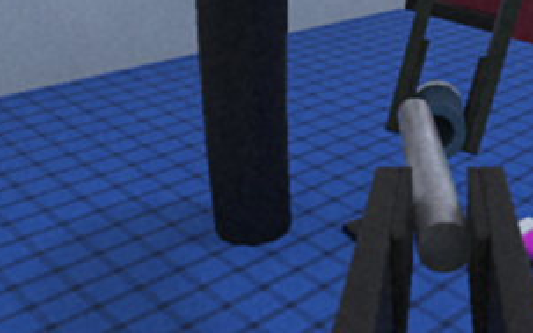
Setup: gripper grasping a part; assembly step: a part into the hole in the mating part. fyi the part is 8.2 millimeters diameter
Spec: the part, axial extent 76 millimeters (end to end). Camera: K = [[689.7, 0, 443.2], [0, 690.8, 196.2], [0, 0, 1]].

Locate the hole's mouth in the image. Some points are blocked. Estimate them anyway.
(436, 133)
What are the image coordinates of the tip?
(414, 114)
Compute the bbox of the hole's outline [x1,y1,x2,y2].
[418, 115, 454, 150]
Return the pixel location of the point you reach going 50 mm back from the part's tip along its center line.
(430, 185)
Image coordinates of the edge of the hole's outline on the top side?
(436, 115)
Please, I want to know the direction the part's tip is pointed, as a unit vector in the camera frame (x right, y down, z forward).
[-0.10, -0.36, 0.93]
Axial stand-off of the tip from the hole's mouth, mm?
12.3 mm
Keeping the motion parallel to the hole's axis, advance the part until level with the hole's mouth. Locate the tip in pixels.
(416, 103)
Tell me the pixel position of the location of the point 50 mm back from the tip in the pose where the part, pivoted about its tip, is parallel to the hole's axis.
(405, 182)
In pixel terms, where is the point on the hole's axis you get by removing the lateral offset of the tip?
(436, 146)
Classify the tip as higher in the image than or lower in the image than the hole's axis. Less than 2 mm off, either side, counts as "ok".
higher
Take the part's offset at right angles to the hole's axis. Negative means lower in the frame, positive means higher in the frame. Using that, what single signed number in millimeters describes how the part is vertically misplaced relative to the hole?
+8.2 mm
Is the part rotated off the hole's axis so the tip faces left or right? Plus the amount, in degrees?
left, 5 deg
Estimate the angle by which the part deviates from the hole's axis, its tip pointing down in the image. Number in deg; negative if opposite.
-1
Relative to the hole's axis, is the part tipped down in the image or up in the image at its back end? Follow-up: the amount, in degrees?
down, 1 deg
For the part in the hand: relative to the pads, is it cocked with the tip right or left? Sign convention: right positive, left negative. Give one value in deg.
-5
